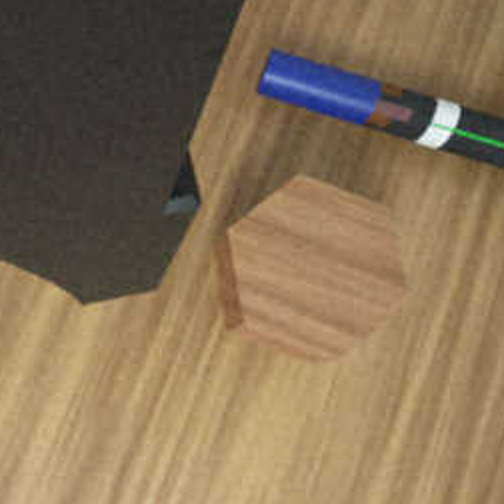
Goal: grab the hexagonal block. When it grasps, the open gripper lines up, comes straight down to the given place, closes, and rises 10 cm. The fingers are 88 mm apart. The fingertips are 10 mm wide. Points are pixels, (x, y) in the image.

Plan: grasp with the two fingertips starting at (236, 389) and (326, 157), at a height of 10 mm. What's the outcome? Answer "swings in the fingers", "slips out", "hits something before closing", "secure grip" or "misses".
secure grip
